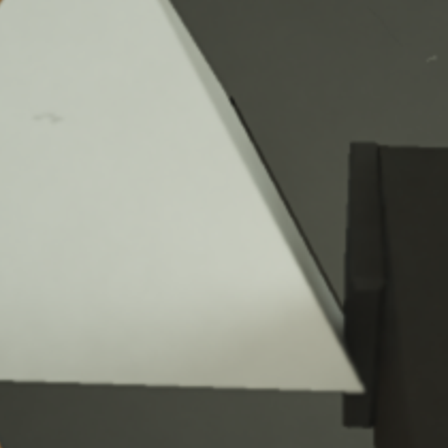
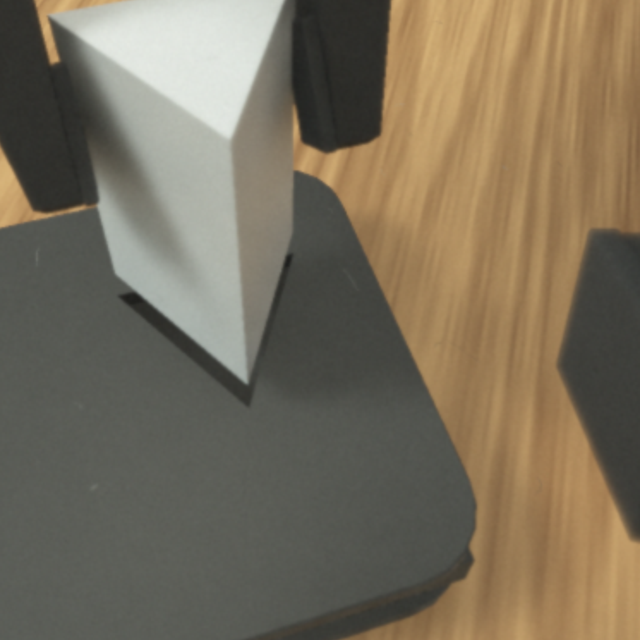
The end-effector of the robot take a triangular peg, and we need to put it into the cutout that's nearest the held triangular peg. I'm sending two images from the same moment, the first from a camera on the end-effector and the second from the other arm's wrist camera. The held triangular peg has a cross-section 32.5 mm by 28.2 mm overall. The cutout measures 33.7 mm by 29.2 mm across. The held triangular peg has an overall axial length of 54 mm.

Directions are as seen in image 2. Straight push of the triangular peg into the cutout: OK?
Yes. It's lined up and straight, so push it straight in.
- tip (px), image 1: [215, 240]
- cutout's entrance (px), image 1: [224, 241]
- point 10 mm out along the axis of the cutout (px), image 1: [213, 239]
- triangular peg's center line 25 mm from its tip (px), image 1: [174, 230]
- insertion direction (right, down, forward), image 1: [-0.01, 0.09, 1.00]
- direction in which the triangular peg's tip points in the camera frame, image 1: [-0.01, 0.10, 1.00]
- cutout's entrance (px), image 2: [219, 315]
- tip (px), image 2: [218, 293]
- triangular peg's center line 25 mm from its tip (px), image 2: [208, 195]
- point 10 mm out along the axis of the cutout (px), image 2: [216, 282]
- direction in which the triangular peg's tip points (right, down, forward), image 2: [0.00, 0.60, 0.80]
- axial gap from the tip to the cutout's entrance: 6.7 mm
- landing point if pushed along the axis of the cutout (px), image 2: [221, 315]
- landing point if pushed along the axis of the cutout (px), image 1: [223, 241]

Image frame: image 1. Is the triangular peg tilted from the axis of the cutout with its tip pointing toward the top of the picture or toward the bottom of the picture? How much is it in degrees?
0.2 degrees down
